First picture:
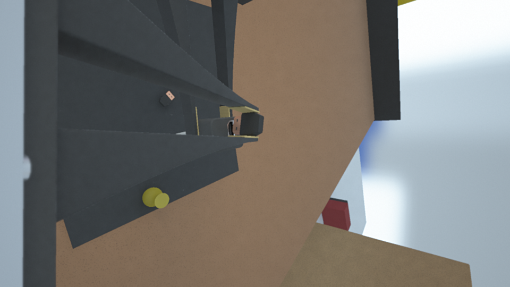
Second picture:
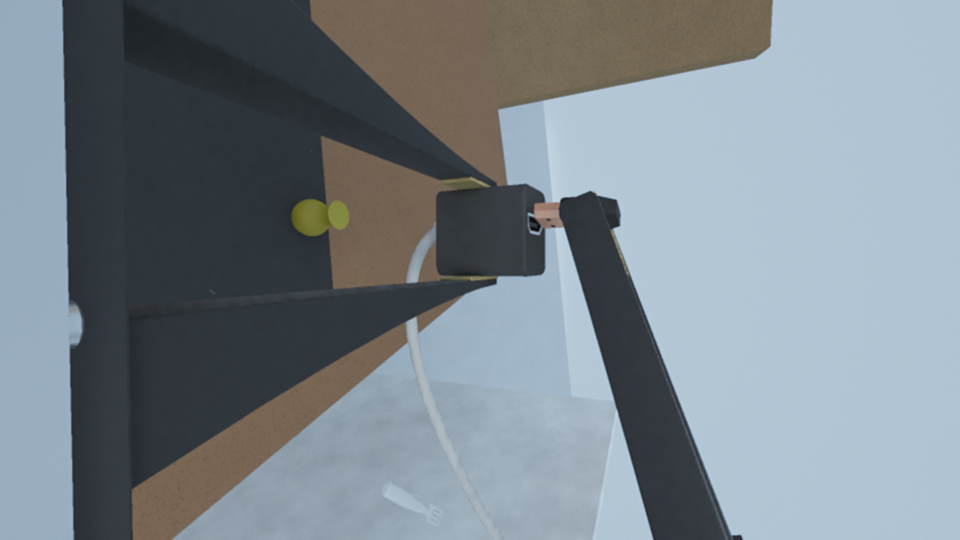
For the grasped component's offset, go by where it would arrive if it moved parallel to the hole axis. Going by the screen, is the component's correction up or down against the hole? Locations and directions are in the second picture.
The correction is down on the screen.
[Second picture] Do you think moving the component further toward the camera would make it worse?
Yes
